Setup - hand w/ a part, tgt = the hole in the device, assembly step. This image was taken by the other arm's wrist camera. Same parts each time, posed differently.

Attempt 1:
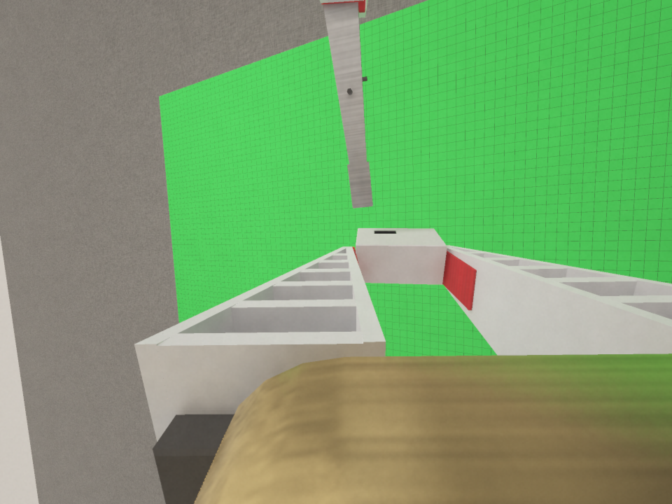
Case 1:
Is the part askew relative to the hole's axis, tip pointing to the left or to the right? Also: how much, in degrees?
right, 6.3°
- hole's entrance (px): (385, 232)

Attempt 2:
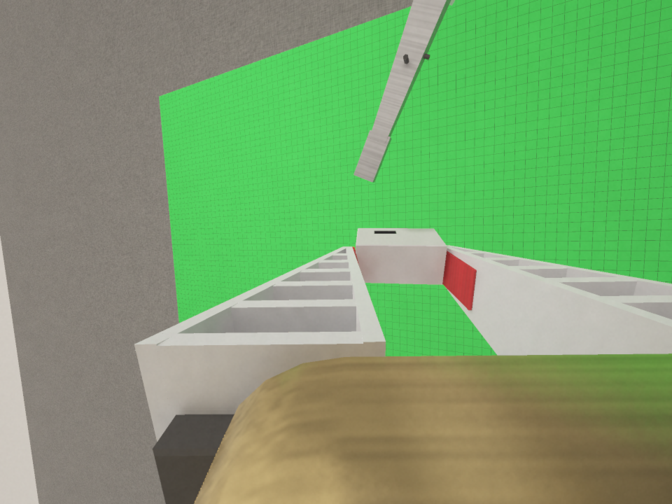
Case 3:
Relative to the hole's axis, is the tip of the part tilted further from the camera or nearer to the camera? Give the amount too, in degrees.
nearer, 5.8°
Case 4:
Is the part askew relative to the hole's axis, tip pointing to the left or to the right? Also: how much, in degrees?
left, 21.0°
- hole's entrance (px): (385, 232)

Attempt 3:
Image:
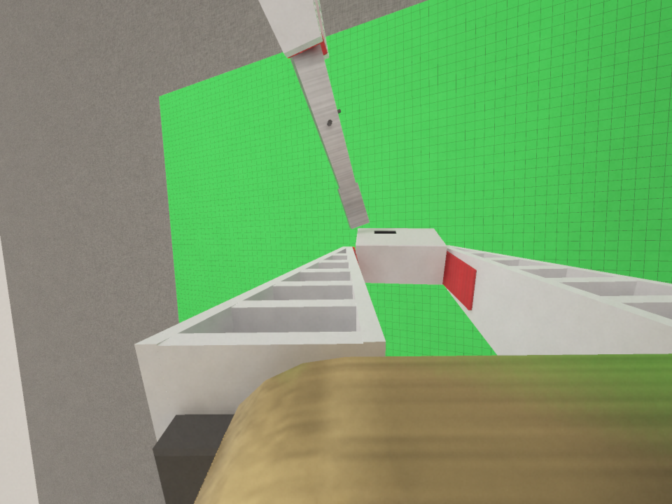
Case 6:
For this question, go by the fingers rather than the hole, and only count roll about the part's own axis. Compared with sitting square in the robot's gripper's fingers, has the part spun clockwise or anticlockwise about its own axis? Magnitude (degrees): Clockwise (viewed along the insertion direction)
anticlockwise, 17.1°
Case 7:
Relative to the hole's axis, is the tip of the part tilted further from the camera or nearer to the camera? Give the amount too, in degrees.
nearer, 4.5°
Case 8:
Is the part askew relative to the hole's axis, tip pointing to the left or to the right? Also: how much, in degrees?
right, 17.4°
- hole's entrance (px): (385, 232)

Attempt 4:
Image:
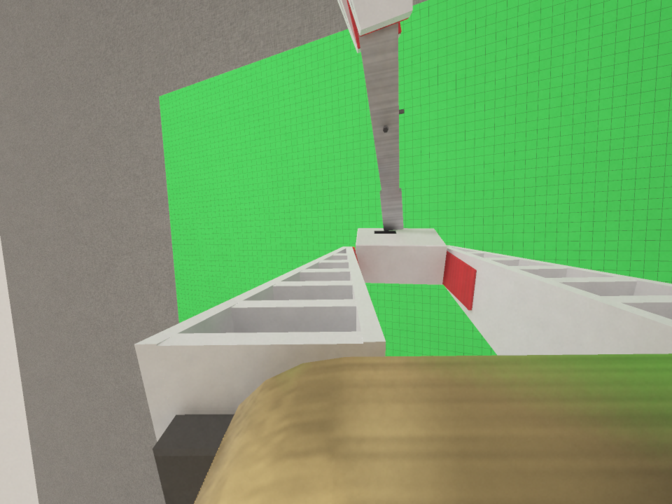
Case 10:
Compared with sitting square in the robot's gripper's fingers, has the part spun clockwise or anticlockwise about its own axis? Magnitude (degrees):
clockwise, 9.5°
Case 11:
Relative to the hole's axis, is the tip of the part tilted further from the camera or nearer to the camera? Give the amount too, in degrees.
further, 15.1°
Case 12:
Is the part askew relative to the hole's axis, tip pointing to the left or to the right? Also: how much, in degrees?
right, 6.2°
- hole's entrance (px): (385, 232)

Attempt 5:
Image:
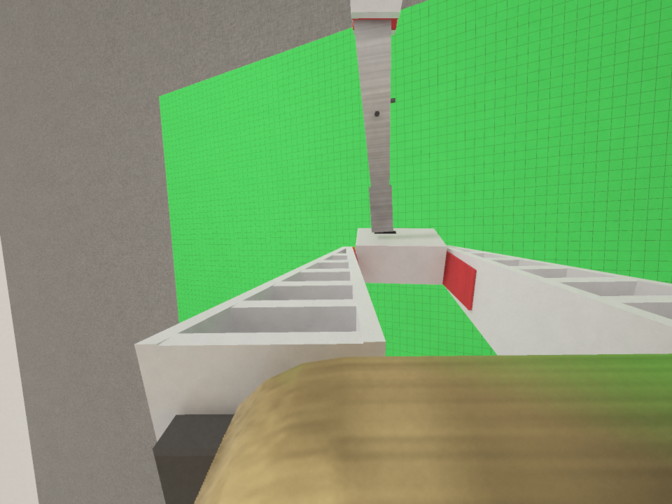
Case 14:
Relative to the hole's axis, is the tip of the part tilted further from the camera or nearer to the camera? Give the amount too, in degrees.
further, 1.3°
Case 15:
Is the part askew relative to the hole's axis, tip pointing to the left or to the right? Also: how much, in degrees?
right, 4.3°
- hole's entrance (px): (385, 232)

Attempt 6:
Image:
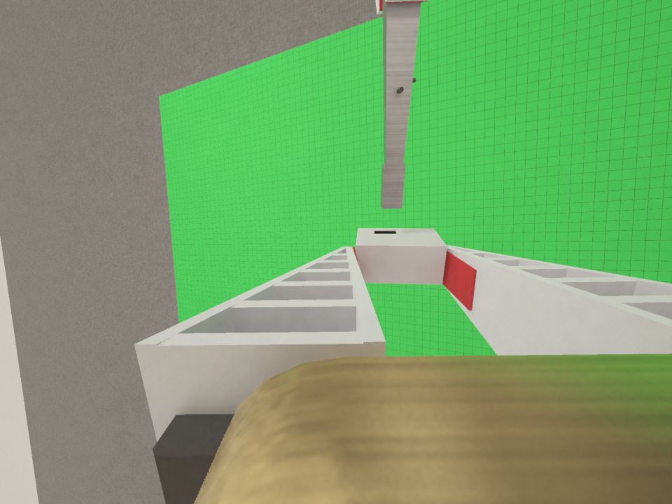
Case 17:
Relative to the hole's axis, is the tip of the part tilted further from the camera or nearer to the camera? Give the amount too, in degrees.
nearer, 0.8°
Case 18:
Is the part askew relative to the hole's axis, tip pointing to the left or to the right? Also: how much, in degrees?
left, 0.4°
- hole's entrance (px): (385, 232)

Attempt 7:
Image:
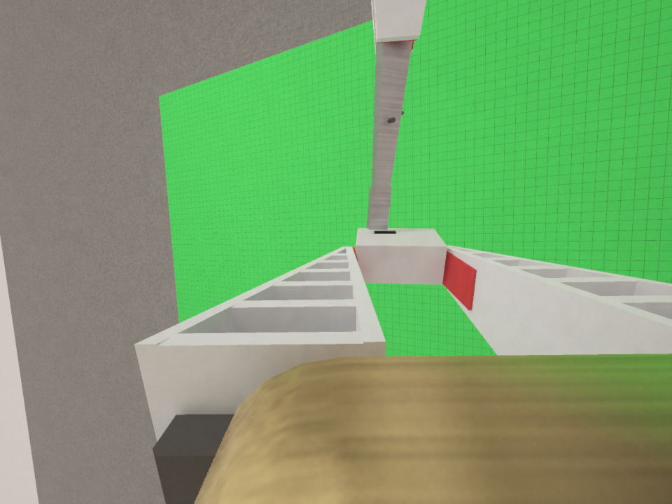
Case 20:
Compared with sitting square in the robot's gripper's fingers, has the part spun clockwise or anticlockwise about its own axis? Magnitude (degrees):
anticlockwise, 21.9°
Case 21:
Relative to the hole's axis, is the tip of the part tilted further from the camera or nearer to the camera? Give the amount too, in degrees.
nearer, 5.5°
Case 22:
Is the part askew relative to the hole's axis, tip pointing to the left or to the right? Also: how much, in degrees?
left, 3.7°
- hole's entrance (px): (385, 232)

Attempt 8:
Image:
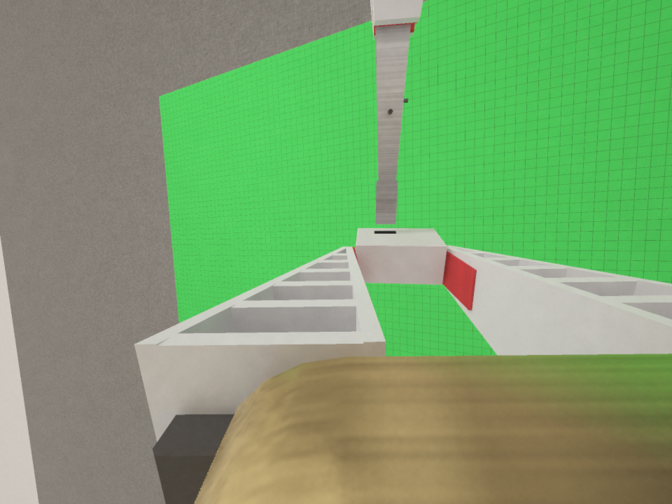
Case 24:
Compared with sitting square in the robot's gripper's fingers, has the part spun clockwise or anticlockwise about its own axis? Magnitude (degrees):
0.0°
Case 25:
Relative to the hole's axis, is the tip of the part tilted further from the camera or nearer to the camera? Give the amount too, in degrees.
0.0°
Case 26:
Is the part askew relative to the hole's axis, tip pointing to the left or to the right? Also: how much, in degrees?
0.0°
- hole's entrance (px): (385, 232)
